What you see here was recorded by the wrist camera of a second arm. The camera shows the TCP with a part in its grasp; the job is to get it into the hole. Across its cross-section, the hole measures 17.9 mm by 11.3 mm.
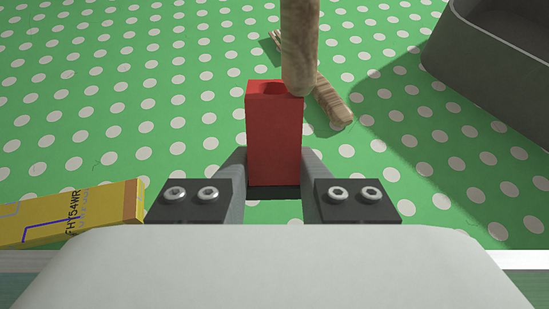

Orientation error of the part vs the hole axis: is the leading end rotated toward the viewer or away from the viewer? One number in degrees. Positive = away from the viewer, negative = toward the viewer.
1
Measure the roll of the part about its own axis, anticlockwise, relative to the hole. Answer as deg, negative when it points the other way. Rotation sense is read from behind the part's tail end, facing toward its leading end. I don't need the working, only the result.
15
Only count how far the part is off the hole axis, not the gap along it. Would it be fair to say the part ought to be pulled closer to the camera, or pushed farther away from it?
pushed
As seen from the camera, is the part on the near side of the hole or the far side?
near
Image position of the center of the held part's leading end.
(298, 92)
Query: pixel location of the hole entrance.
(273, 87)
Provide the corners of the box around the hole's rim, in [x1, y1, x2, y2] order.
[258, 81, 288, 94]
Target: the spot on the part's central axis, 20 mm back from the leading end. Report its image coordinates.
(299, 29)
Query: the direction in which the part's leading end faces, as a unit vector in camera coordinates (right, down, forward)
[0.03, 0.86, 0.50]
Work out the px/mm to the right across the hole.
2.6
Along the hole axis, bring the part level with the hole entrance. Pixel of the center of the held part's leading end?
(298, 95)
